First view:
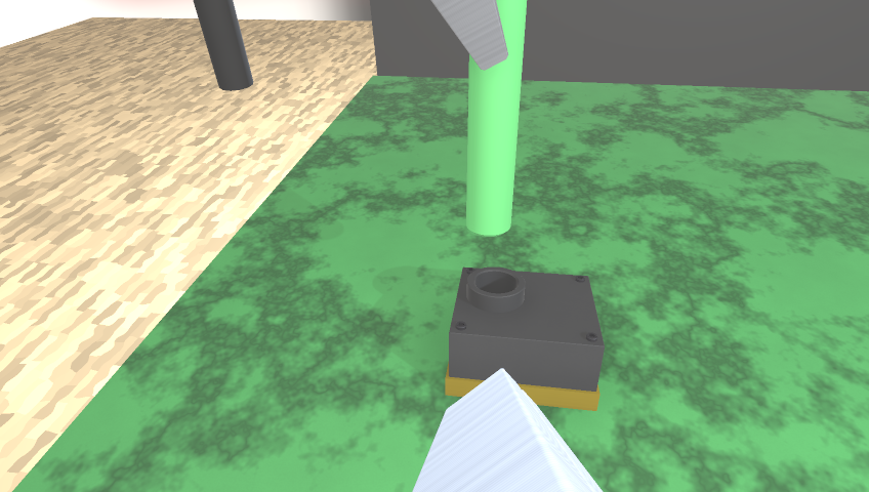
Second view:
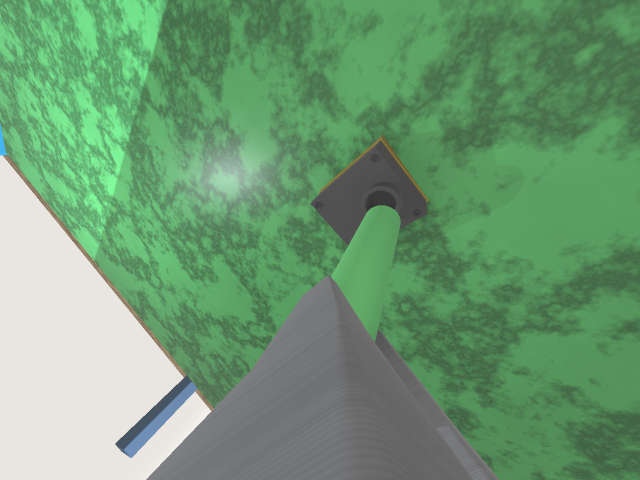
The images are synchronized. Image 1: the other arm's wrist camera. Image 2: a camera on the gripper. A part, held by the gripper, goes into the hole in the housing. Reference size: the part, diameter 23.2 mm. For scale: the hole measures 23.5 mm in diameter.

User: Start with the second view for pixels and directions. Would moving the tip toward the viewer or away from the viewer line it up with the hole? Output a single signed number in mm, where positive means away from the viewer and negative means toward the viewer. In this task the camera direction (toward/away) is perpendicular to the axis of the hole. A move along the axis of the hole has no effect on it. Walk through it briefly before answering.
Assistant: The second view: tip at (382, 220), hole at (380, 205)
The first view: tip at (488, 227), hole at (496, 280)
Let g be the gap along the axis, d the offset away from the second view's camera, and s the offset to the right in the second view
s ≈ 4.1 mm
In the second view it looks 9.3 mm out along the axis: 0.41 g + 0.91 d - 0.02 s = 9.3
In the first view it looks 27.4 mm out along the axis: 0.85 g + 0.33 d + 0.41 s = 27.4
Solving: g = 31.8 mm, d = -4.0 mm
Answer: 4.0
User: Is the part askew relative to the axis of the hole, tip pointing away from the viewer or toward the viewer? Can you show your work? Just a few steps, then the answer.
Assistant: If it were straight, the part would be seen about 28° from end-on
It's seen about 26° from end-on
Its tail end leans 28 - 26 = 2° toward the viewer, so its tip points away from the viewer
Answer: Away
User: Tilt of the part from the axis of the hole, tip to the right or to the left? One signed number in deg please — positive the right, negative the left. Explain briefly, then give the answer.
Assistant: Tip at (382, 220)
50 mm back along its center line: (366, 263)
If it were straight, that would be at (370, 267)
The difference has a component of 5.2 px to the left
At about 2.12 px/mm, that's 5.2 / 2.12 = 2.5 mm
Its tail end leans asin(2.5 / 50) = 3° that way, so its tip points to the right
Answer: 3
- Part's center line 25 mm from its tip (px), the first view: (490, 183)
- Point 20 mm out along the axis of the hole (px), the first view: (497, 248)
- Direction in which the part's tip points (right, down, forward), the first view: [0.01, 0.86, 0.51]
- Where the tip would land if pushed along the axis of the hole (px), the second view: (387, 202)
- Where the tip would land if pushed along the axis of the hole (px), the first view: (485, 279)
